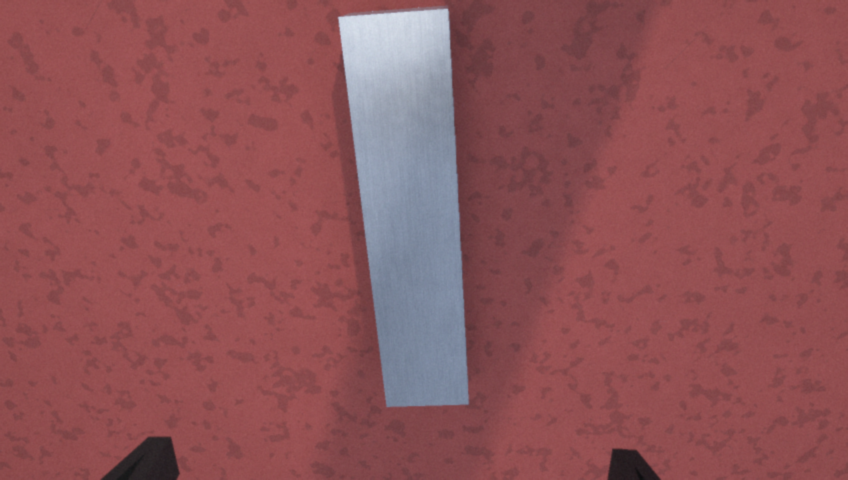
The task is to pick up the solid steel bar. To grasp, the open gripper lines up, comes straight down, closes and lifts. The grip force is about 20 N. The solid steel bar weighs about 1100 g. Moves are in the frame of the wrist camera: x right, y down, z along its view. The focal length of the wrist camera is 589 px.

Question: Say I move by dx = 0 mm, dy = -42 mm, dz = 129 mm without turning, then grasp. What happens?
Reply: It's held firmly, and lifts cleanly.

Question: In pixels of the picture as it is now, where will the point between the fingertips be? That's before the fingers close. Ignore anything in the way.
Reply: (409, 231)

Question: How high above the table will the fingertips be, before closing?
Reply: 17 mm

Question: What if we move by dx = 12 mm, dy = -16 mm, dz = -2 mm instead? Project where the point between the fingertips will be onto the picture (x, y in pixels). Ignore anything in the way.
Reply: (458, 372)

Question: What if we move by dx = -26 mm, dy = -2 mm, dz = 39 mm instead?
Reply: (292, 393)

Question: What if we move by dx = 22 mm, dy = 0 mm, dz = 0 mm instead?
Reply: (512, 461)

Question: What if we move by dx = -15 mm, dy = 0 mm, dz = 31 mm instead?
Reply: (332, 411)

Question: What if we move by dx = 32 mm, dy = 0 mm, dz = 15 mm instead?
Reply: (555, 433)

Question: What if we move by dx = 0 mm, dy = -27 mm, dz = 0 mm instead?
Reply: (391, 307)
